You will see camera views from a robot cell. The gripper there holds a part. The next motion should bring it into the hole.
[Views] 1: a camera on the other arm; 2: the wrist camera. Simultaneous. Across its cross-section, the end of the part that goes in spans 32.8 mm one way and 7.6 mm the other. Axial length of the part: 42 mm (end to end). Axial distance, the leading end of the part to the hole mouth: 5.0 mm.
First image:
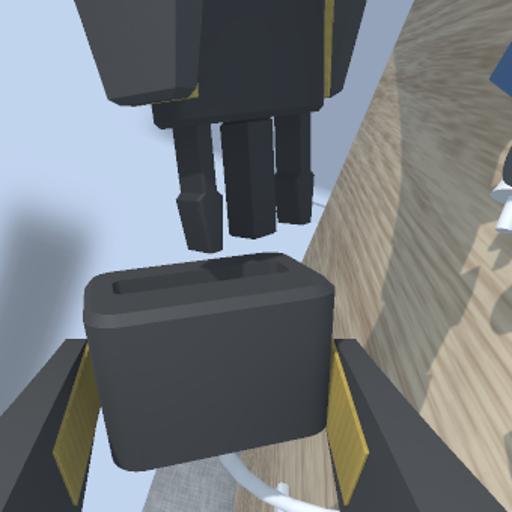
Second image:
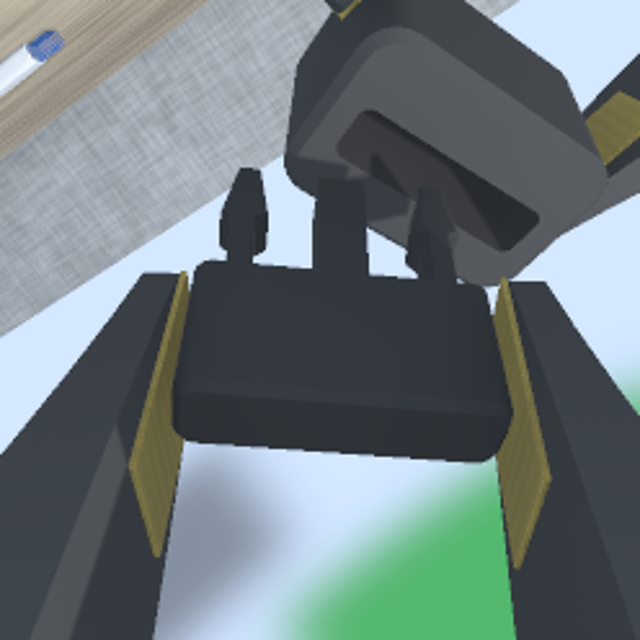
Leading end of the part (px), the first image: (252, 235)
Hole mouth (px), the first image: (201, 276)
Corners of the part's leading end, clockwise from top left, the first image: (186, 249), (286, 219), (312, 222), (210, 254)
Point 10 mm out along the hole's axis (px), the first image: (197, 223)
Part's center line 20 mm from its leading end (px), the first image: (246, 129)
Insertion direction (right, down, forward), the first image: [0.07, 0.89, 0.45]
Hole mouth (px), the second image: (440, 185)
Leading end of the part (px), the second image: (337, 199)
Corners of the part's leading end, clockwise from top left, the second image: (238, 166), (441, 187), (430, 229), (236, 210)
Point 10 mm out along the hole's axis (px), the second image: (446, 224)
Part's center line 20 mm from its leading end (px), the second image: (339, 289)
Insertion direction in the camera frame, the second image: [0.03, -0.68, 0.74]
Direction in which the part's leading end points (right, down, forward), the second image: [0.00, -0.69, 0.72]
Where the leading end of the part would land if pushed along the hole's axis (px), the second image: (338, 180)
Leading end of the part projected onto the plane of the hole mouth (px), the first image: (253, 258)

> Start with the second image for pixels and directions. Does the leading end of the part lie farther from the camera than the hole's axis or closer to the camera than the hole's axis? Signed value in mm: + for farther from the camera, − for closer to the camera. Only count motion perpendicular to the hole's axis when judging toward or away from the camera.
-2.1

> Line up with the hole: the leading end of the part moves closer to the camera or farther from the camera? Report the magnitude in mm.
2.1 mm farther

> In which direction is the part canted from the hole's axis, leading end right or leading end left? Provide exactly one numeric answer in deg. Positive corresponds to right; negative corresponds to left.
-2

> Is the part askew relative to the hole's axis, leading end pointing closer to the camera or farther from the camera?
Closer

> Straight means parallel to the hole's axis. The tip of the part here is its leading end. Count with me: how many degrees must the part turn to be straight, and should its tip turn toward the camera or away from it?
2 degrees, away from the camera.

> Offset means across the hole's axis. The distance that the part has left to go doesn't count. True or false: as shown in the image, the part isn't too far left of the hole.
False

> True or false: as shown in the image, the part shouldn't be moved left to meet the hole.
True

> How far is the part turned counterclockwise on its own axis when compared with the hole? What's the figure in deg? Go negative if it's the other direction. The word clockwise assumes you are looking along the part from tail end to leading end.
26

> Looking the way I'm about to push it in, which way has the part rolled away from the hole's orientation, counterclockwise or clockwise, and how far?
Counterclockwise, 26°.

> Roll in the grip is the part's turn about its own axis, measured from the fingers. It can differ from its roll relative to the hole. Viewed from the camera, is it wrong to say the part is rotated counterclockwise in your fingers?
Yes

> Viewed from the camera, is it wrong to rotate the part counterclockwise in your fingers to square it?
No

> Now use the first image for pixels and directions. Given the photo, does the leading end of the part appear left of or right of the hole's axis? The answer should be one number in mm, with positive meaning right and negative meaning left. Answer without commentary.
10.9

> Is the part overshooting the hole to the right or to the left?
right

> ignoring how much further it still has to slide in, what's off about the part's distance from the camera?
it's too far

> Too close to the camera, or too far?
Too far.
